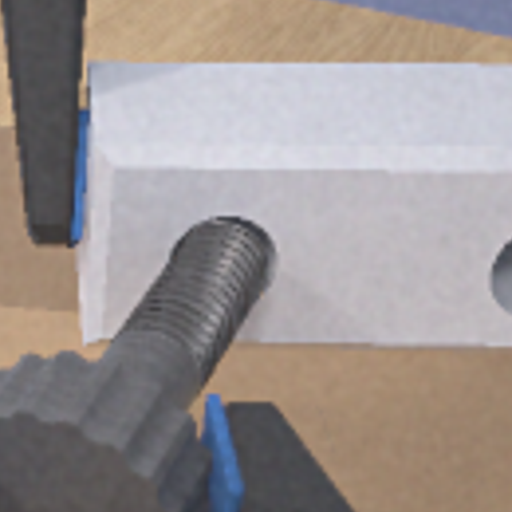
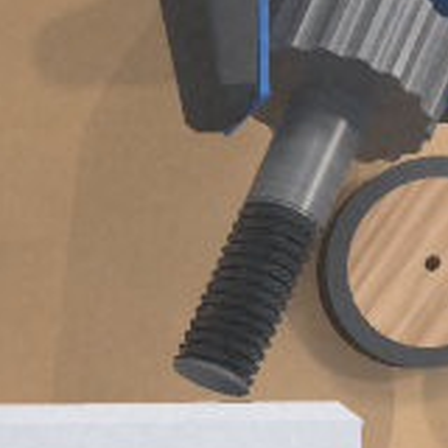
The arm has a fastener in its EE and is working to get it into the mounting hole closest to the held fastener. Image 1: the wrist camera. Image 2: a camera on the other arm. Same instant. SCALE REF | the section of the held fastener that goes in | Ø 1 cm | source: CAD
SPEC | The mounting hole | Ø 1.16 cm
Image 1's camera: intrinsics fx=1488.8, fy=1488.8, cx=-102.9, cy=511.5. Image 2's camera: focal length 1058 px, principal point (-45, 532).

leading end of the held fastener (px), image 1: (226, 260)
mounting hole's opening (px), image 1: (222, 266)
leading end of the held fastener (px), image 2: (209, 380)
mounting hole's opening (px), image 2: (203, 403)
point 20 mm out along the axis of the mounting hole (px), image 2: (206, 232)
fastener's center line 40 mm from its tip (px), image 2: (345, 72)
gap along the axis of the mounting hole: 3 mm
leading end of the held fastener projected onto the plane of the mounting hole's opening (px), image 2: (208, 403)
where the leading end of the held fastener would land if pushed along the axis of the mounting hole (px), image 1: (223, 249)

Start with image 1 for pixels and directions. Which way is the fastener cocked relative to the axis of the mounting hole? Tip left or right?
right

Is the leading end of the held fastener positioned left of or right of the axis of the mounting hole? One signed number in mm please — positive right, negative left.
1

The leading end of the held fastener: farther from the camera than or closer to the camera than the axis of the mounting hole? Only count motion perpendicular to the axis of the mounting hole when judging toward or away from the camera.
closer

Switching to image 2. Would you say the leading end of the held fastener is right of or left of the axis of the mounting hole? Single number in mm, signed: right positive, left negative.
1
